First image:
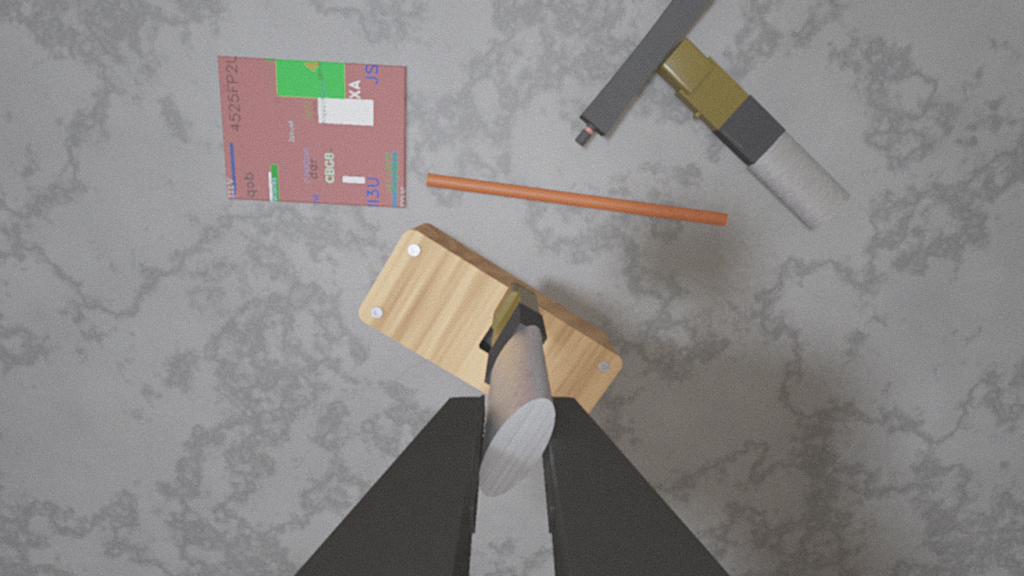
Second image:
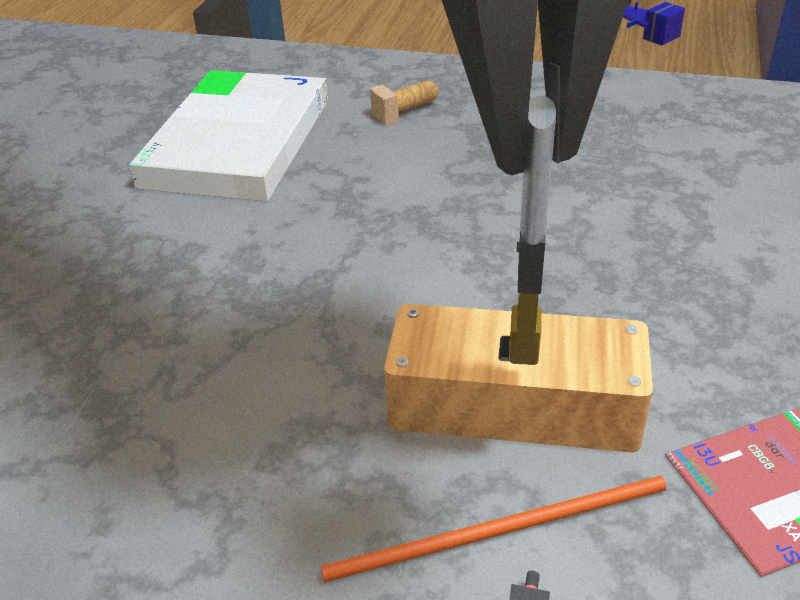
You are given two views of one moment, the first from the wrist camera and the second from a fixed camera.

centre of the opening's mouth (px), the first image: (497, 339)
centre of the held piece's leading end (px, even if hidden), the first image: (514, 304)
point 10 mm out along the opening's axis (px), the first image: (497, 349)
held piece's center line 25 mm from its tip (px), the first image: (515, 329)
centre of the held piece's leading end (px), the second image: (523, 351)
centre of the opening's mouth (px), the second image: (513, 348)
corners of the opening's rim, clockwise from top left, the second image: (500, 334), (527, 337), (525, 363), (497, 360)
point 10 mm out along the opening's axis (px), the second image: (514, 326)
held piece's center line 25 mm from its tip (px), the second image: (528, 287)
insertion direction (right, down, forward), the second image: [0.04, 0.76, 0.64]
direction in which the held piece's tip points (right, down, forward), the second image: [0.04, 0.76, 0.64]
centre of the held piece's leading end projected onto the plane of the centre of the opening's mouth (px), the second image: (521, 384)
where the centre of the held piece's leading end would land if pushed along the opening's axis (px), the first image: (514, 293)
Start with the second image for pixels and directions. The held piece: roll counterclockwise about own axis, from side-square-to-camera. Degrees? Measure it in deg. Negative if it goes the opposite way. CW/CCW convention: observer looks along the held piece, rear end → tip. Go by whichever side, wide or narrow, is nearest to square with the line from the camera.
2
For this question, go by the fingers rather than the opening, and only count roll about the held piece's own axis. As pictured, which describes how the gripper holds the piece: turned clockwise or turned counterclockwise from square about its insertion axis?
It's held turned clockwise from square.
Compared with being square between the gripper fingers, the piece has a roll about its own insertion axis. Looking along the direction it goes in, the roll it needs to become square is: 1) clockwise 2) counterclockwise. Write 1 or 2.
2
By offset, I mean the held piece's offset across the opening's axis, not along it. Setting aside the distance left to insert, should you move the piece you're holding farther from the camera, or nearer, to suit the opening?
Farther
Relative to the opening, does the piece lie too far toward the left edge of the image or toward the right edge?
It lies too far toward the right edge.
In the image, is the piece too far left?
No
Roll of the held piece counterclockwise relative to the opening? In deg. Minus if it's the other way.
2
